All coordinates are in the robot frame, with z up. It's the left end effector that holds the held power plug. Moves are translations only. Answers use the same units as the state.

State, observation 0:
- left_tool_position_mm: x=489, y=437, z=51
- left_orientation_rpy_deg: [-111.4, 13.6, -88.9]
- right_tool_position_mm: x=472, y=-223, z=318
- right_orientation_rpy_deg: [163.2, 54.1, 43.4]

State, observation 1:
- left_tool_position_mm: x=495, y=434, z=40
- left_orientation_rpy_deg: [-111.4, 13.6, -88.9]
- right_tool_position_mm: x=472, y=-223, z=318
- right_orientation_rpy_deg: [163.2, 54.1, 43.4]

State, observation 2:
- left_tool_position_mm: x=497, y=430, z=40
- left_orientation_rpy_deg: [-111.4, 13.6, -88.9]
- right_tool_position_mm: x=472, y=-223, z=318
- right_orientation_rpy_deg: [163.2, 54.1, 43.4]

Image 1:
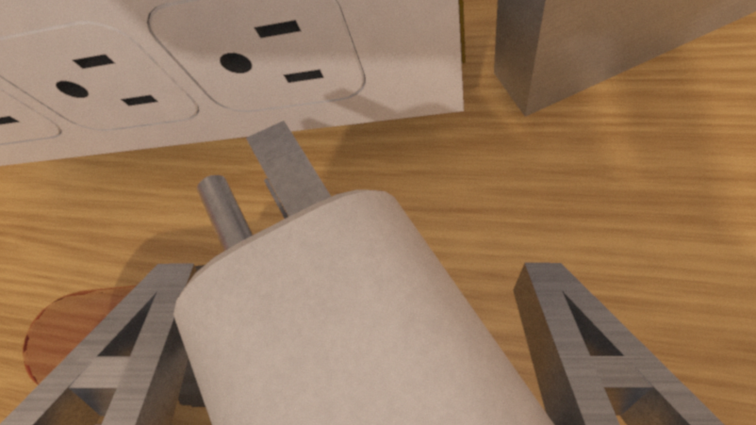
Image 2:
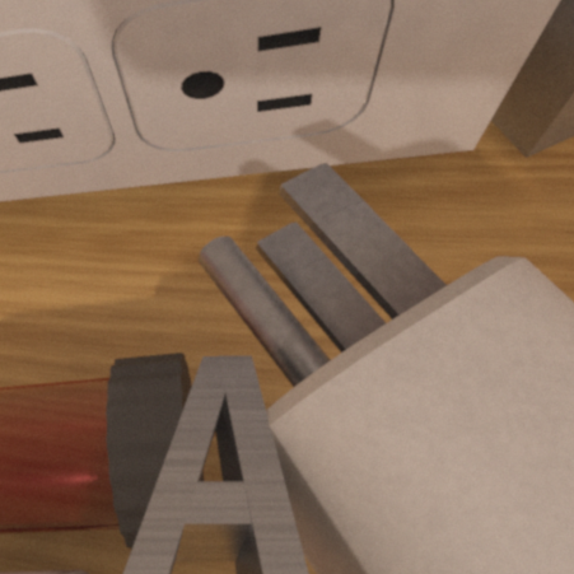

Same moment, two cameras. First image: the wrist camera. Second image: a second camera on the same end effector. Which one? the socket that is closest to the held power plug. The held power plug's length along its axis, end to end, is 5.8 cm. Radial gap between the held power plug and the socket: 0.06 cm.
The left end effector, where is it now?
x=497, y=430, z=40
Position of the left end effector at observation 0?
x=489, y=437, z=51
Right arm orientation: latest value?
[163.2, 54.1, 43.4]
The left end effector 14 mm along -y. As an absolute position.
x=497, y=416, z=40
